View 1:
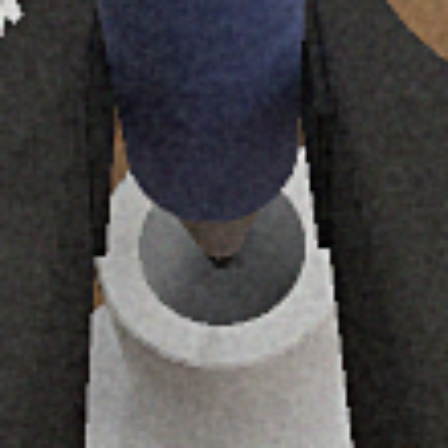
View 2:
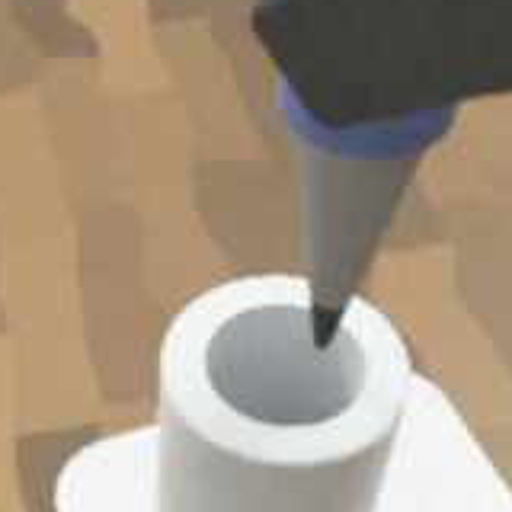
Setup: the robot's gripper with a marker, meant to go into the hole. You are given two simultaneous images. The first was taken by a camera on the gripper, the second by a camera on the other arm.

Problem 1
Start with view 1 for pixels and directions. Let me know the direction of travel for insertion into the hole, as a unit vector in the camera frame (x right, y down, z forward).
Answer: [0.06, 0.58, 0.81]

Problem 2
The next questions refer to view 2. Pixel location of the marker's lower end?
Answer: (321, 344)

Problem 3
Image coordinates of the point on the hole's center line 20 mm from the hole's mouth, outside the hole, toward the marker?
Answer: (310, 209)

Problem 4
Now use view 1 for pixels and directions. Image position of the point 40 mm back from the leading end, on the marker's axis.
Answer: (206, 73)

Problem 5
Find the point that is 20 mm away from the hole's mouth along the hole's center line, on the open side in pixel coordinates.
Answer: (212, 165)

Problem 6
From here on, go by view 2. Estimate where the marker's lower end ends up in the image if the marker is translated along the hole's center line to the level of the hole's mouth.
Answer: (316, 372)

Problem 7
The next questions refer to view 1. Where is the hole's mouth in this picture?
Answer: (222, 246)

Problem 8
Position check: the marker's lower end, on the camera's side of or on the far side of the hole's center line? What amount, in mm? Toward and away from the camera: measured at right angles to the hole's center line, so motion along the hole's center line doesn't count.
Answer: Camera's side, 3 mm

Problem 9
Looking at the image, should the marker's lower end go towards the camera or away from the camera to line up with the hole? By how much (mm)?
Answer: Away, 3 mm

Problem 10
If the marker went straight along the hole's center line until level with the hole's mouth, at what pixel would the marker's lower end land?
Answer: (223, 277)

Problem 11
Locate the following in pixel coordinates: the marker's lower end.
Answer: (221, 262)

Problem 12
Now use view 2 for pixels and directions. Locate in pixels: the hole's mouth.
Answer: (285, 363)
